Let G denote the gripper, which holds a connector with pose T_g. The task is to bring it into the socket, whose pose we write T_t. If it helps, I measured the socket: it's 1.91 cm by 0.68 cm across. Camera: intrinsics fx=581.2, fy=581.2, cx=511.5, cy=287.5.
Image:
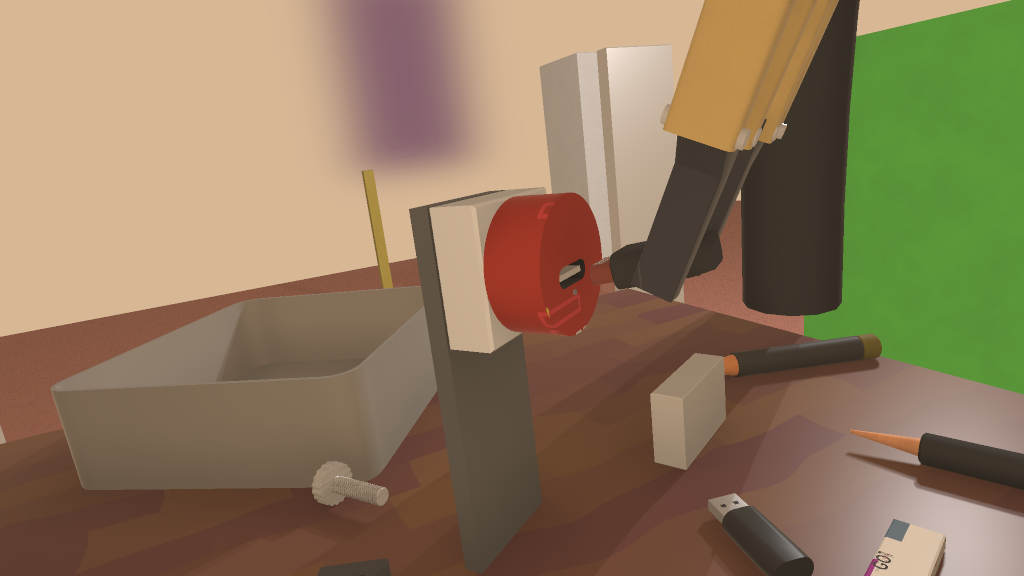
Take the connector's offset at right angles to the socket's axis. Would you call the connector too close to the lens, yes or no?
No

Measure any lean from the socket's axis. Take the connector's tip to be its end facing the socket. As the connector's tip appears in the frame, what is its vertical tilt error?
Tip tilted down

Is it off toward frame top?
Yes

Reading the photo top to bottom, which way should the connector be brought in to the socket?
Toward the bottom
